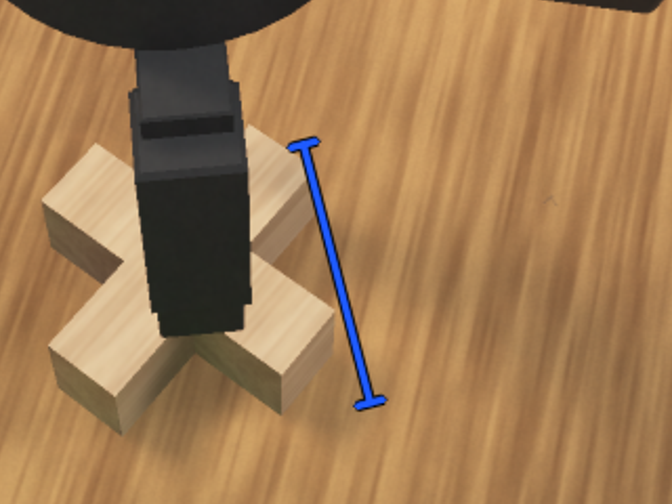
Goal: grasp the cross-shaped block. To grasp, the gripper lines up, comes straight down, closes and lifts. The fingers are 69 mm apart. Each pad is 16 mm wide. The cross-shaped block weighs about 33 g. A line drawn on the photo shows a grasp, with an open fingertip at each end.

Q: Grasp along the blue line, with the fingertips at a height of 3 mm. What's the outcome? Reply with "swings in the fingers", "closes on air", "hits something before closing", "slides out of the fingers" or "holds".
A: slides out of the fingers
